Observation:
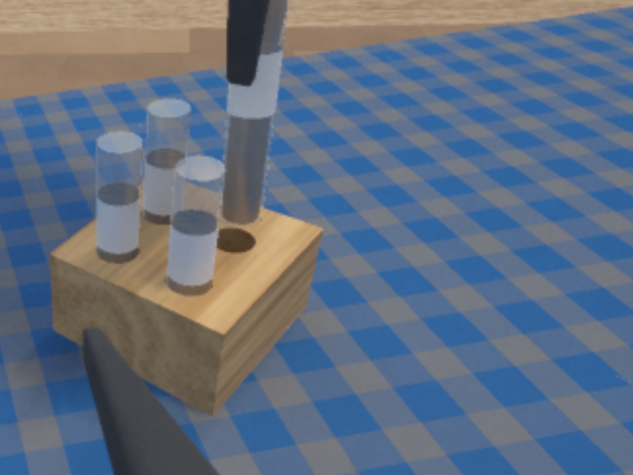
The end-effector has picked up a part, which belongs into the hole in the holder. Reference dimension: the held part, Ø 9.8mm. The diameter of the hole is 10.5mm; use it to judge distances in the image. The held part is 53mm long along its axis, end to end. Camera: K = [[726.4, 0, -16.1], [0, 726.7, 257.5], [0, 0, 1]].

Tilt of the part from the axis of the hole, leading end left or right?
right
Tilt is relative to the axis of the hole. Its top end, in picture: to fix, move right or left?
right
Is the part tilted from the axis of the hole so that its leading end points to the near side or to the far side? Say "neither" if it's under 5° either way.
near side
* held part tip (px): (239, 219)
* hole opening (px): (232, 240)
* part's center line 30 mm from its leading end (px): (252, 95)
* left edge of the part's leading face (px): (219, 218)
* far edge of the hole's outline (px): (234, 227)
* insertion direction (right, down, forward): [0.10, 0.79, 0.60]
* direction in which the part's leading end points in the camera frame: [0.09, 0.86, 0.51]
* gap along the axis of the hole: 6.1 mm
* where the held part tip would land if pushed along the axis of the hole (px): (236, 240)
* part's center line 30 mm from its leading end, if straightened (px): (256, 101)
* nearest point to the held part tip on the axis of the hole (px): (235, 219)
